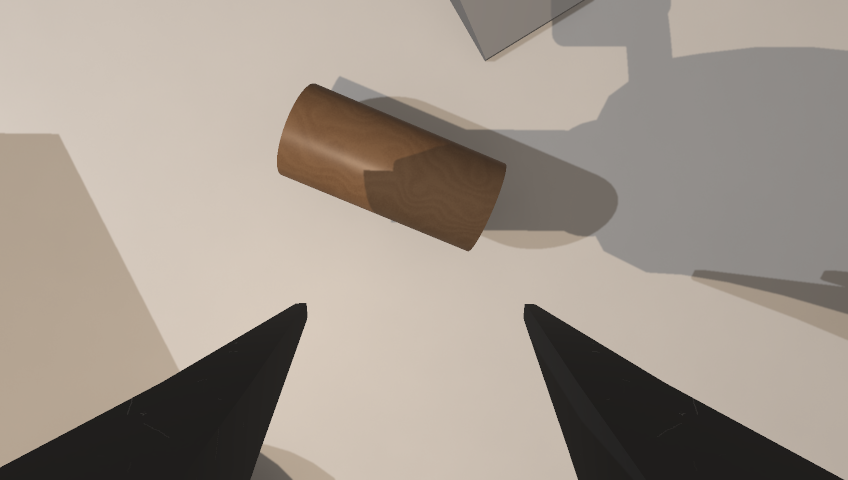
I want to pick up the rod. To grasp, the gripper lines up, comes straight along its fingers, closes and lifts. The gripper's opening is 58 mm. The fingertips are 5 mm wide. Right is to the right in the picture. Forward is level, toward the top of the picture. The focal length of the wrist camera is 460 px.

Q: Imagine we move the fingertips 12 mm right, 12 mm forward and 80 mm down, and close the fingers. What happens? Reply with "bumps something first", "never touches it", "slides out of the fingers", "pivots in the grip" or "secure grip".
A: slides out of the fingers

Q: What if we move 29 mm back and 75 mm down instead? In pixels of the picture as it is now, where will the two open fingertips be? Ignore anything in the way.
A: (349, 337) and (482, 337)

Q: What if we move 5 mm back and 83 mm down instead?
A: (351, 278) and (480, 279)
